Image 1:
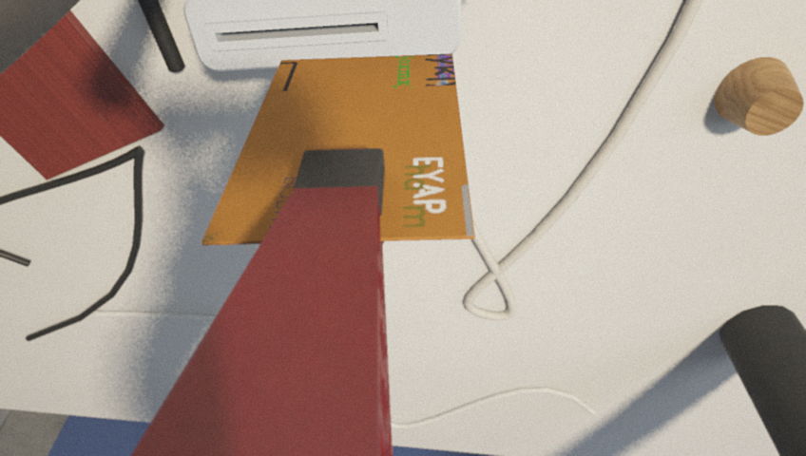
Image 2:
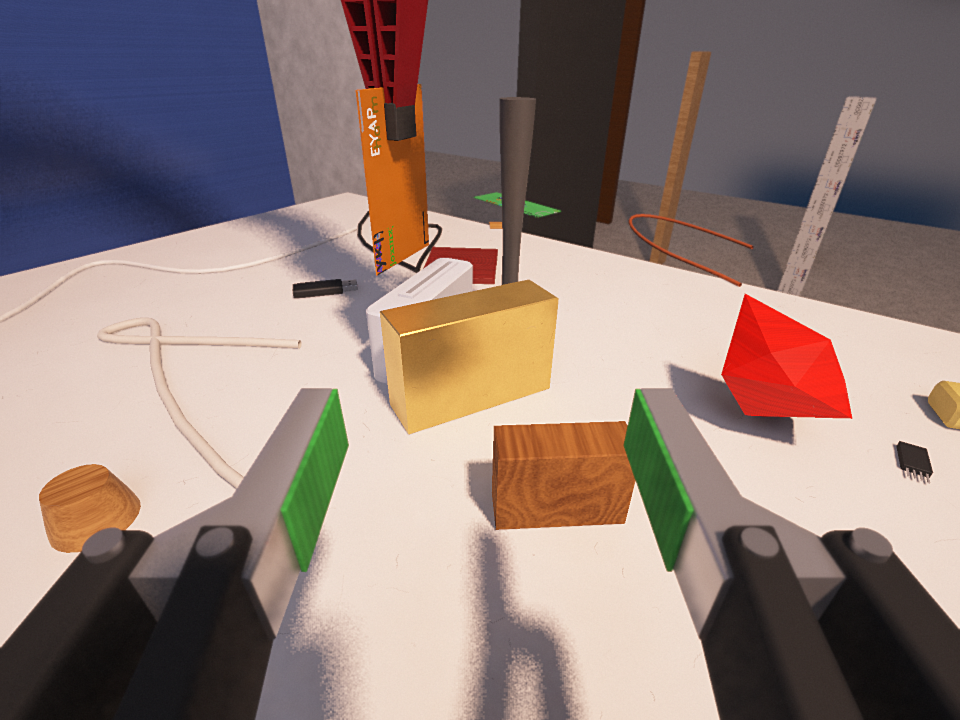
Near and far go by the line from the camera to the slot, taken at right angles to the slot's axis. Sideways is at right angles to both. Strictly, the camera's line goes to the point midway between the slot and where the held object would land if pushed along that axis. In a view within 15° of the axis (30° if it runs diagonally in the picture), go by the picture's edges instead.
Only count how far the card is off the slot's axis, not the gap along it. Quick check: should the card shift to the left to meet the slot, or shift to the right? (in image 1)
It should shift to the left.
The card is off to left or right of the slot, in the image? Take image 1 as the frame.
Right
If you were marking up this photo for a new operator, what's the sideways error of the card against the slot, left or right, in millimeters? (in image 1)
Right, 23.7 mm
